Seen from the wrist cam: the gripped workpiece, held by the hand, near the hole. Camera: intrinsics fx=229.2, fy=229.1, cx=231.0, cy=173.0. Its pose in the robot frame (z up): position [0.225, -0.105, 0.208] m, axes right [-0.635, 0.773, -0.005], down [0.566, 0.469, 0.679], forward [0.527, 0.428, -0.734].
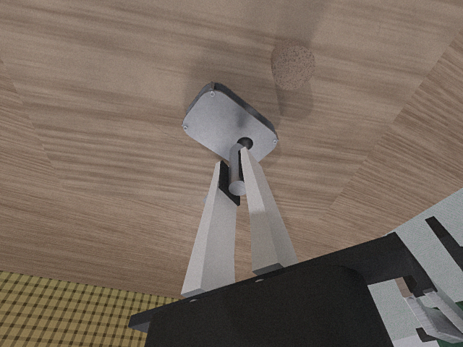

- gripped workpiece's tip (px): (237,146)
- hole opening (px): (244,143)
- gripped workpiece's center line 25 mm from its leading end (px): (238,164)
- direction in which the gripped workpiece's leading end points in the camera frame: [0.00, -0.65, 0.76]
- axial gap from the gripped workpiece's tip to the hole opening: 8.9 mm
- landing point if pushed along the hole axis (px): (237,140)

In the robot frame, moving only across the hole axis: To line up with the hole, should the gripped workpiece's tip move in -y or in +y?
+y

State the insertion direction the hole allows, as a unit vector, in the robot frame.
[0.00, 0.00, -1.00]

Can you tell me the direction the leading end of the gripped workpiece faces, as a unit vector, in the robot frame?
[0.03, 0.02, -1.00]

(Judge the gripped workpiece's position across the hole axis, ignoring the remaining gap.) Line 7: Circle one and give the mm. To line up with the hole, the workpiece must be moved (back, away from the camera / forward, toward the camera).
Back, away from the camera, 4.4 mm

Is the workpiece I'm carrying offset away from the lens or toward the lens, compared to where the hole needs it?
It's offset toward the lens.

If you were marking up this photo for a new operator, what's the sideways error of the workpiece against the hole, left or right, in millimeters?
Left, 6.4 mm

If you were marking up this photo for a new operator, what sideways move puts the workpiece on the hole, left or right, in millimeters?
Right, 6.4 mm

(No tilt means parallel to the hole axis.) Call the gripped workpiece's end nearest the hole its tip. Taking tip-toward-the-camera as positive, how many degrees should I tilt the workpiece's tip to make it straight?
2 degrees

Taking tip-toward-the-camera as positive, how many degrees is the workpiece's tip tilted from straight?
-2 degrees

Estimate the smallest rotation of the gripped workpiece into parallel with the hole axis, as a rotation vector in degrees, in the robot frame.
[-1, 2, 0]
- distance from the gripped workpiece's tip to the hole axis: 7.8 mm
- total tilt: 2°
